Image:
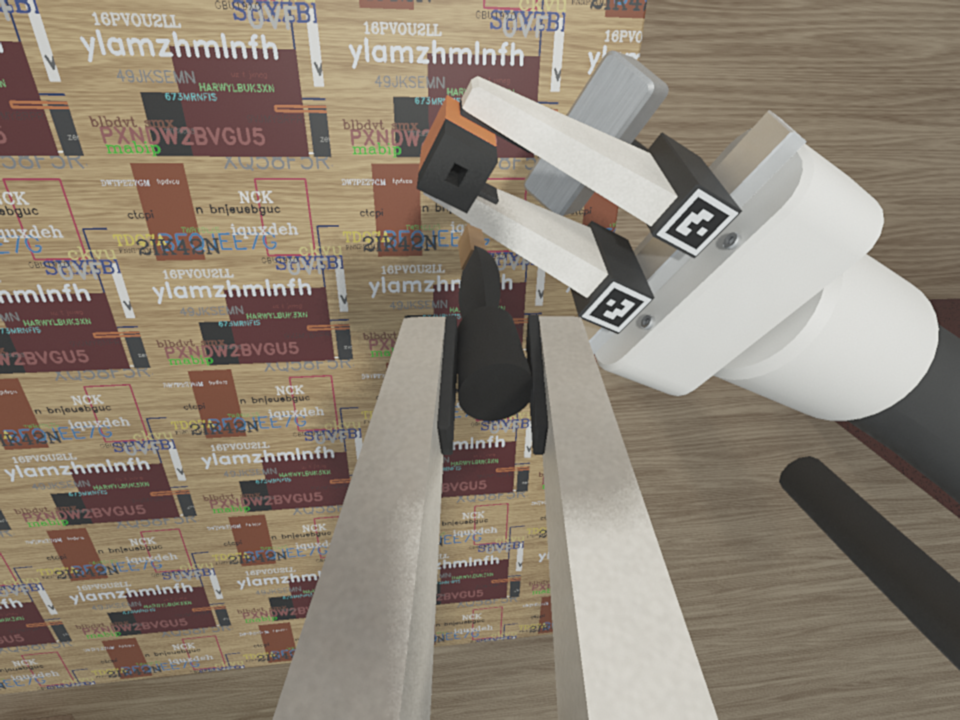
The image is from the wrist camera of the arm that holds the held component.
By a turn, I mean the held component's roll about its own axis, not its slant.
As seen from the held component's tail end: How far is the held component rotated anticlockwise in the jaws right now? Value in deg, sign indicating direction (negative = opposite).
-27
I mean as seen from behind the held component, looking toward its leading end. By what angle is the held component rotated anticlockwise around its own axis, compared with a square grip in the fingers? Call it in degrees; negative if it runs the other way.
-27
